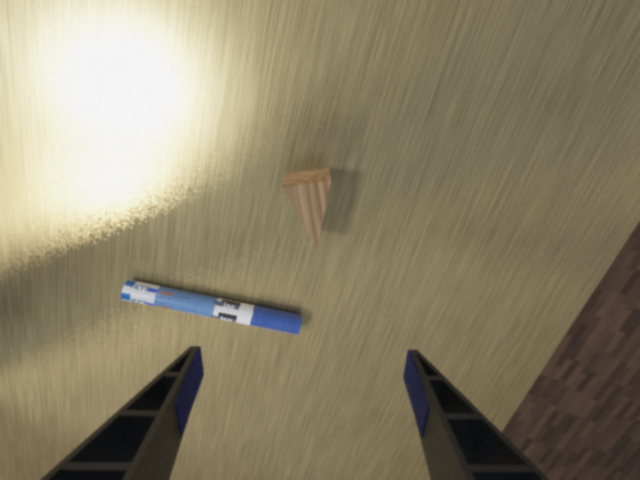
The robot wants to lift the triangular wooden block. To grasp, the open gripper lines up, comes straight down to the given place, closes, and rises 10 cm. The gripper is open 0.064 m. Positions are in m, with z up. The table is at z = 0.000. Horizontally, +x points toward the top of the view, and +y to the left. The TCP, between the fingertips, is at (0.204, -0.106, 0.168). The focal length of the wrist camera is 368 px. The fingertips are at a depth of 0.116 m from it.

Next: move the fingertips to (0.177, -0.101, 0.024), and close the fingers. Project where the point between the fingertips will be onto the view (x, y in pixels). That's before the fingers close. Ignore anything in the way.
(303, 246)

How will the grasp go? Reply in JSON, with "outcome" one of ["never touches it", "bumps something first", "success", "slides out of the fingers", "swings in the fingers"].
{"outcome": "success"}

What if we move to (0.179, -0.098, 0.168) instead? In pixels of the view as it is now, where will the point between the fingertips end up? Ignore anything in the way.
(283, 418)

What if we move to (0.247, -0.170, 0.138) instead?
(490, 199)

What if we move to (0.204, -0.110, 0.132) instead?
(316, 299)

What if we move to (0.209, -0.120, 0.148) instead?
(344, 311)

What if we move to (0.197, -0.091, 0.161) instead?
(263, 362)

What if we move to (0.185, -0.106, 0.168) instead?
(305, 405)

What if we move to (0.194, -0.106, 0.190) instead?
(303, 446)

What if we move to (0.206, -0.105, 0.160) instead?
(303, 338)
